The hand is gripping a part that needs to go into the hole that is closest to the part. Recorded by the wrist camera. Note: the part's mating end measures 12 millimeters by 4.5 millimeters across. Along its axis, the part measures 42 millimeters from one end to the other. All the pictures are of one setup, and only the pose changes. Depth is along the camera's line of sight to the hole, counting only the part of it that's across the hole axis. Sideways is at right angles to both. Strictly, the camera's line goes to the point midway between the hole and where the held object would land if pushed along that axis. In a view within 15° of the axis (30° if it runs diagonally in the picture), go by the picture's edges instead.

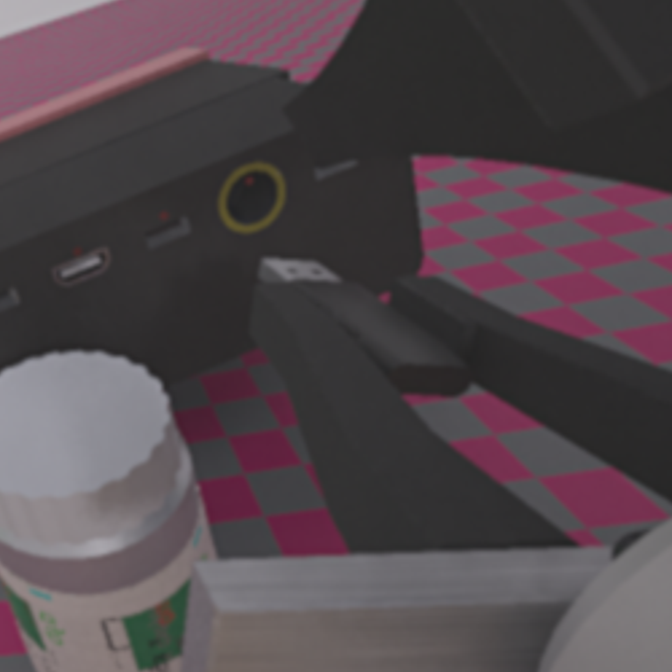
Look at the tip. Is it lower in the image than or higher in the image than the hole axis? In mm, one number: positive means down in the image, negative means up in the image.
-5.3
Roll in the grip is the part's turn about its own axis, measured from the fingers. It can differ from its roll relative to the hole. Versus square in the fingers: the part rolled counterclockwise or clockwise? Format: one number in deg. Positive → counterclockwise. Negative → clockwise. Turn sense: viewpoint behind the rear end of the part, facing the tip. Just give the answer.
-7
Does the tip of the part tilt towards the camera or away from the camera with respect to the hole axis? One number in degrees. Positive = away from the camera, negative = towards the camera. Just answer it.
+7

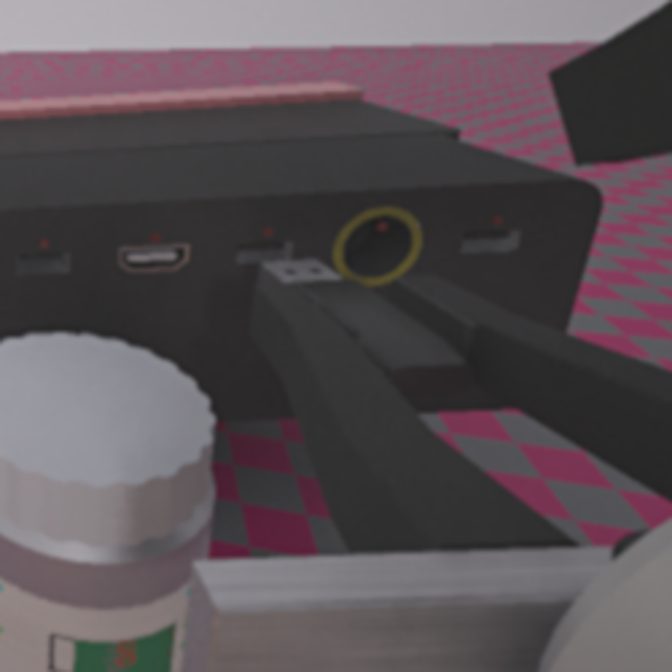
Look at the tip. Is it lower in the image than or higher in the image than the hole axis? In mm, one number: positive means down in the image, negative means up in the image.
0.0
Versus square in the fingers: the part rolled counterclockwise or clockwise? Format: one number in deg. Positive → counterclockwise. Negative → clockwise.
0
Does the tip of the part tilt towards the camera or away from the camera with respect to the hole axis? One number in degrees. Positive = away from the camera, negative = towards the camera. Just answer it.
0

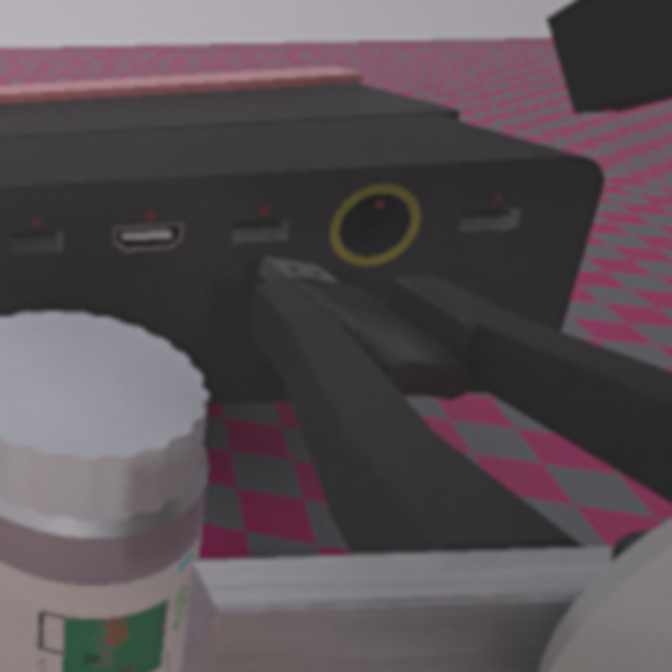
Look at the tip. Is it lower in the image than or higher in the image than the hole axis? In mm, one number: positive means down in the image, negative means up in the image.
+3.2
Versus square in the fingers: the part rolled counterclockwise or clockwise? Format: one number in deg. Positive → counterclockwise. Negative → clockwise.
-14
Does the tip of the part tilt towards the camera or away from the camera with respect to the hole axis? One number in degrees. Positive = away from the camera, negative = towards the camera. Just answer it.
0
